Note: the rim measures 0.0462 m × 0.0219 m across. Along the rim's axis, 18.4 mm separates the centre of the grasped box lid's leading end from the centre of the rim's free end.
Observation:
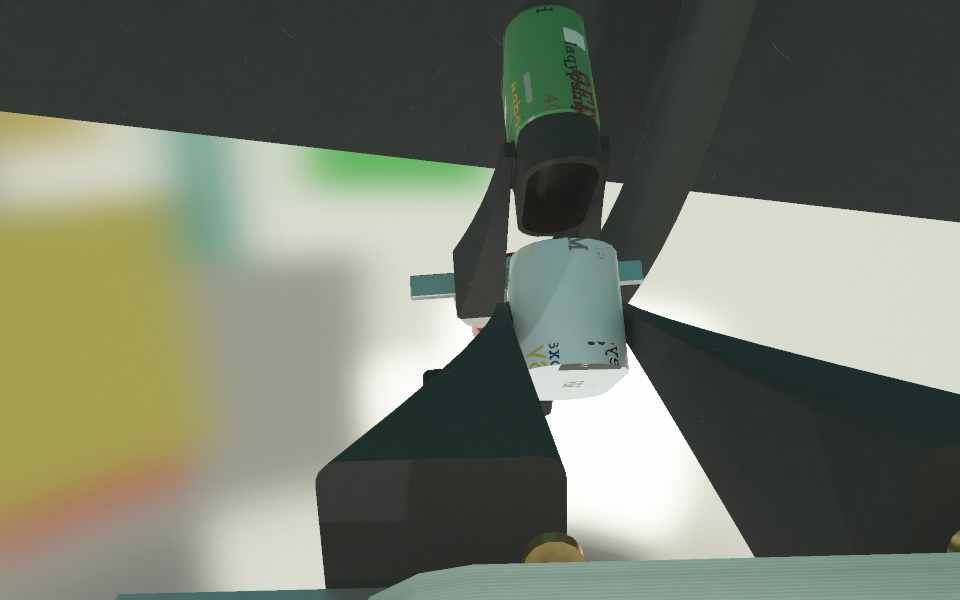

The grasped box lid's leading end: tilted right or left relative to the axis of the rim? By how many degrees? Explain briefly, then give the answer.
Leading end at [557, 275]
30 mm back along its center line: [564, 376]
If it were straight, that would be at [569, 376]
The difference has a component of 5.3 px left
At about 3.66 px/mm, that's 5.3 / 3.66 = 1.4 mm
Its rear end leans asin(1.4 / 30) = 3° that way, so its leading end points right
=> 3° right

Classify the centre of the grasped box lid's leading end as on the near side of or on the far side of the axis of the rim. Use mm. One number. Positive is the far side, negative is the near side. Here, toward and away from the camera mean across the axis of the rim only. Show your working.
Leading end at [557, 275], rim at [557, 201]
Gap along the axis ≈ 18.4 mm
Pushed straight on, it lands at [550, 219]
Its miss has a component of 15.8 px to the far side
Scale that way ≈ 1.55 px/mm
Offset = 15.8 / 1.55 = 10.2 mm
=> 10.2

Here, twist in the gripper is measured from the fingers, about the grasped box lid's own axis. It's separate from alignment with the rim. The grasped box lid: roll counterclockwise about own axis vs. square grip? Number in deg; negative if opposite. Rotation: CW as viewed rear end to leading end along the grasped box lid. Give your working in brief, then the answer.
Across its leading end, its midline runs from [508, 276] to [605, 274]
Square in the fingers, that would run from [508, 276] to [605, 274]
So it's rolled about 0°
=> 0

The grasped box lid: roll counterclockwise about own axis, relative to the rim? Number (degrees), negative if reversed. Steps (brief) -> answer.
Across its leading end, its midline runs from [508, 276] to [605, 274]
Matched to the rim, that would run from [508, 276] to [605, 274]
So it's rolled about 0°
=> 0

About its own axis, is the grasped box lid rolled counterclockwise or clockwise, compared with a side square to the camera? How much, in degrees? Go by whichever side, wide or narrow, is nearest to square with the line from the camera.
8° clockwise
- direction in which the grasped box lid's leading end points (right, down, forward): [-0.02, -0.95, 0.32]
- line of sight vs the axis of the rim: 62°
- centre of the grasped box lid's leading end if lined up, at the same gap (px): [565, 261]
